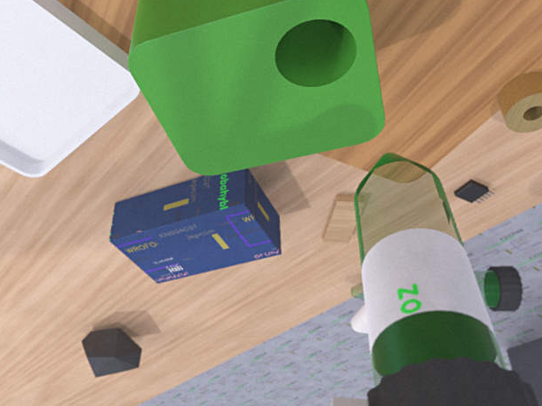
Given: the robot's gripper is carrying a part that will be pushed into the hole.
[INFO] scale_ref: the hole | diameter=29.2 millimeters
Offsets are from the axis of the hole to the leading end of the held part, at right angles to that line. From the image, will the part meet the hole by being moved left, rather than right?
Yes

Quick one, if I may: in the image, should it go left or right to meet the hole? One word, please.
left

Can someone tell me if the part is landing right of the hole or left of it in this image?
It's landing right of it.

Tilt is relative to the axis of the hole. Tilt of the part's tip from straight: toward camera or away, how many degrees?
Away, 19°

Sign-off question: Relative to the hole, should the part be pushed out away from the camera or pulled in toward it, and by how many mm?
In toward the camera, 19 mm

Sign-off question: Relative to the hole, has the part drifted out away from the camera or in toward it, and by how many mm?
Out away from the camera, 19 mm

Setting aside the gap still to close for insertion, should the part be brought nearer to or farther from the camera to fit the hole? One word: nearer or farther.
nearer
